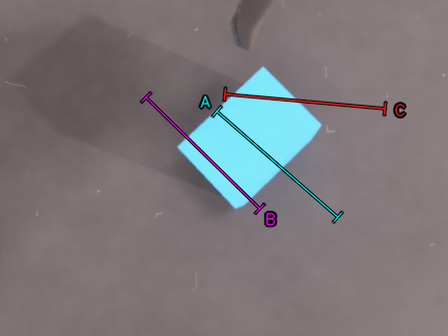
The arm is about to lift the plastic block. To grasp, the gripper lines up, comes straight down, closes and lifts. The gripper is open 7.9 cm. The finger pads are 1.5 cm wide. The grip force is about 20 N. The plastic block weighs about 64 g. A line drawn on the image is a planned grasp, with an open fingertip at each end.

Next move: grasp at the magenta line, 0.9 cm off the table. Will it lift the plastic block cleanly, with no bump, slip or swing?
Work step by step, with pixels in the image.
Open fingertips: [146, 97] and [259, 208]
Way in: clear.
The fingers overlap it by 3.4 cm from their tips.
Width at the pads: 3.5 cm
Once gripped, the pads press on it about 5° from head-on.
Weight: about 64 g
Center of mass: [252, 142], 2.1 cm horizontally from the middle of where it's gripped
The pads can hold that.
Answer: Yes
